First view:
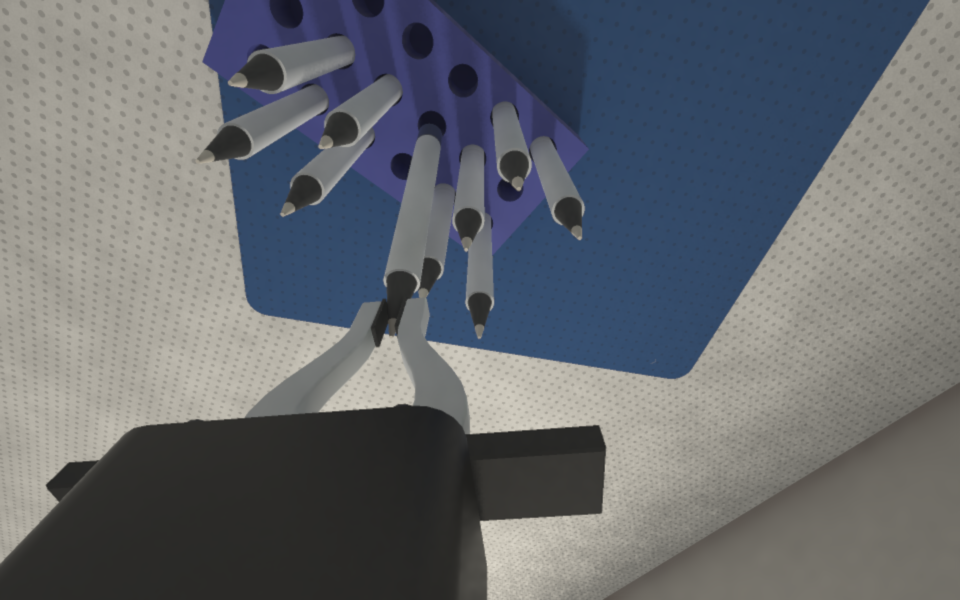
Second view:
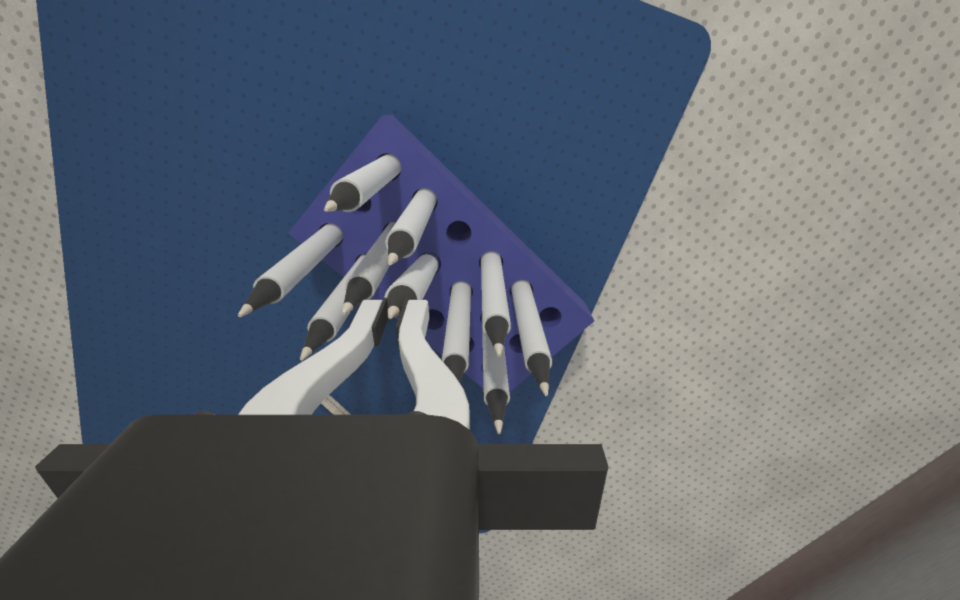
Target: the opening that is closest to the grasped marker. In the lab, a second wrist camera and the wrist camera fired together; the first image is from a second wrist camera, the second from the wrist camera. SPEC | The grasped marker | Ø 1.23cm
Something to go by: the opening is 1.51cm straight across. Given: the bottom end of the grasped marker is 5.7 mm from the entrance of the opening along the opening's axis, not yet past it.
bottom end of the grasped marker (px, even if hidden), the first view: [430, 134]
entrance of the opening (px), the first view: [432, 126]
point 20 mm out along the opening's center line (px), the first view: [427, 135]
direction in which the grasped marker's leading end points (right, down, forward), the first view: [0.01, -0.73, 0.68]
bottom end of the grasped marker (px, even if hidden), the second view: [428, 262]
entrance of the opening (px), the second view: [428, 264]
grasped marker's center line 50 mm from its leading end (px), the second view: [420, 274]
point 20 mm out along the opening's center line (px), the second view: [425, 275]
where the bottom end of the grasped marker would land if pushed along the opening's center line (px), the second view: [429, 259]
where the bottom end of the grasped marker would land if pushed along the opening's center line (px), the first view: [431, 132]
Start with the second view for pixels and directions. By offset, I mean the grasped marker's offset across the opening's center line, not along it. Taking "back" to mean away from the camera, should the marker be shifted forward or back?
back
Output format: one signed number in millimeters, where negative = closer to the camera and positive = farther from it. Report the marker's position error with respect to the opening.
-3.0
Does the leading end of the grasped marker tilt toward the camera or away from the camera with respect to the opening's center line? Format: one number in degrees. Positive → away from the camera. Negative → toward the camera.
12
